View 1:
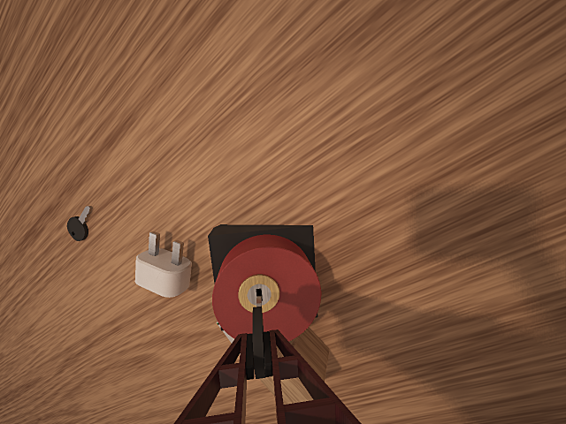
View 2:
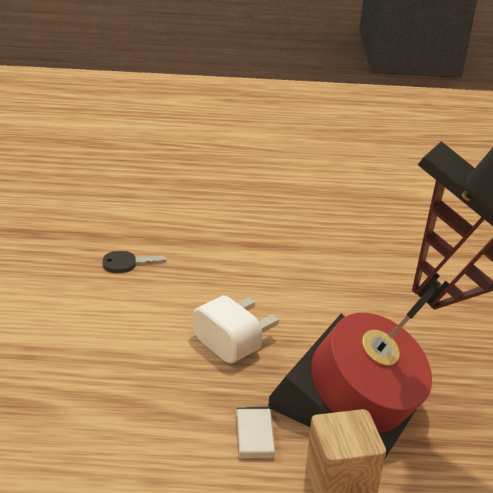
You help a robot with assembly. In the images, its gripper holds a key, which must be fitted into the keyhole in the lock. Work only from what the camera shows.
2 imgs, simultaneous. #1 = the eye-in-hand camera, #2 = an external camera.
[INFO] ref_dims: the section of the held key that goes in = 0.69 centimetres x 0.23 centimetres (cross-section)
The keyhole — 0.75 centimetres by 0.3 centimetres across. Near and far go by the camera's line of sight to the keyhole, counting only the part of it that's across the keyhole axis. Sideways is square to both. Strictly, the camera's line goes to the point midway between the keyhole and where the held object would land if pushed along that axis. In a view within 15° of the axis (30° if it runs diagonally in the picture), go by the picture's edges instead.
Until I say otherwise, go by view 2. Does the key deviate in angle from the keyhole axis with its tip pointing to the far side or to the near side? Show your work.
If it were straight, the key would be seen about 49° from end-on
It's seen about 52° from end-on
Its rear end leans 52 - 49 = 3° to the far side, so its tip points to the near side
Final answer: Near side
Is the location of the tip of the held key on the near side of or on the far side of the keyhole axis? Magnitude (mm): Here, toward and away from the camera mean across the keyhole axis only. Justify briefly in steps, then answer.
View 2: tip at [390, 336], keyhole at [381, 346]
View 1: tip at [259, 298], keyhole at [259, 294]
Let g be the gap along the axis, d the offset away from view 2's camera, and s the offset to the right in view 2
s ≈ -0.1 mm
In view 2 it looks 7.3 mm out along the axis: 0.74 g + 0.67 d = 7.3
In view 1 it looks 1.6 mm out along the axis: 0.5 g - 0.87 d = 1.6
Solving: g = 7.6 mm, d = 2.5 mm
Final answer: Far side, 2.5 mm
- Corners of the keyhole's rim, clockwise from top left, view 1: [255, 288], [261, 288], [262, 300], [257, 301]
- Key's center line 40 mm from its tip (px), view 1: [259, 355]
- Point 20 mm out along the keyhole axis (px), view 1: [259, 317]
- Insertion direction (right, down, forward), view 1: [-0.11, -0.18, 0.98]
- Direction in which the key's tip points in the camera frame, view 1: [-0.10, -0.13, 0.99]
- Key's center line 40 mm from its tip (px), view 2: [432, 289]
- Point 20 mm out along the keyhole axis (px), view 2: [400, 325]
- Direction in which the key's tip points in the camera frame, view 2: [-0.41, 0.66, 0.63]
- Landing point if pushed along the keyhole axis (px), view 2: [383, 344]
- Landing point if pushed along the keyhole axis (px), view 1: [258, 290]
